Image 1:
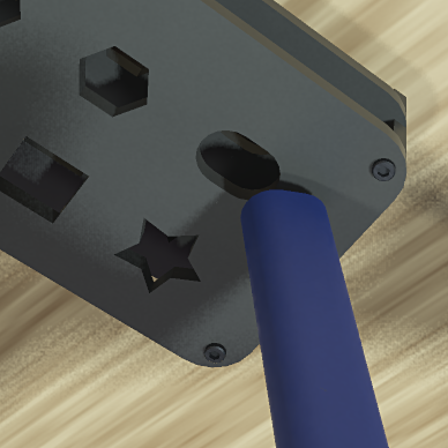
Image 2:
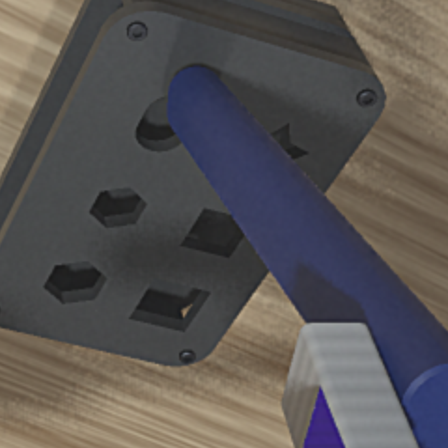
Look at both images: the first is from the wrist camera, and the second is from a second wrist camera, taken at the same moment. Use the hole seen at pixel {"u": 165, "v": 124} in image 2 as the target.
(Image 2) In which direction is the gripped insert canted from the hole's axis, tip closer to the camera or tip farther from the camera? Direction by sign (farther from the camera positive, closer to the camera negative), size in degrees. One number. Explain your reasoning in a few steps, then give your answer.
Tip at (193, 100)
50 mm back along its center line: (289, 223)
If it were straight, that would be at (255, 295)
The difference has a component of 52.5 px closer to the camera
At about 4.46 px/mm, that's 52.5 / 4.46 = 11.8 mm
Its rear end leans asin(11.8 / 50) = 14° that way, so its tip points farther from the camera
Answer: +14
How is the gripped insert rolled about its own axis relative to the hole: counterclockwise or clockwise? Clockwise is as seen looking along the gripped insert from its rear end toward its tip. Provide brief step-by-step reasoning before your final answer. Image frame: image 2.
Across its tip, its midline runs from (169, 101) to (217, 99)
Matched to the hole, that would run from (170, 94) to (215, 107)
So it's rolled about 19° counterclockwise
Answer: Counterclockwise
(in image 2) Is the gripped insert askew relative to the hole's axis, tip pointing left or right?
Left
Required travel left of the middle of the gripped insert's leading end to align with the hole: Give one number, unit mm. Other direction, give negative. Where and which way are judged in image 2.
+6.6
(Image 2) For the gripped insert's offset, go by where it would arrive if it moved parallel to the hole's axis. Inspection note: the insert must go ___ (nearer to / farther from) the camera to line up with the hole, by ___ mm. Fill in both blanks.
Farther from, 8.2 mm
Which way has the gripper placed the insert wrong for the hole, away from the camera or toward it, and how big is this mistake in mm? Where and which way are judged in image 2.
Toward the camera, 8.2 mm.
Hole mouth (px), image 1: (238, 165)
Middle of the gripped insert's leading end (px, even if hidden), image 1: (283, 214)
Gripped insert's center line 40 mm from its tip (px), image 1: (322, 398)
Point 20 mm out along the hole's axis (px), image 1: (218, 228)
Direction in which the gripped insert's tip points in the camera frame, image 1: [-0.23, -0.57, 0.79]
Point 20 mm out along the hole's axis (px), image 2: (184, 190)
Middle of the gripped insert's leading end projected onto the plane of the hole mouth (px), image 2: (188, 86)
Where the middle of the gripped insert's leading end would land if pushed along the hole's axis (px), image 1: (286, 199)
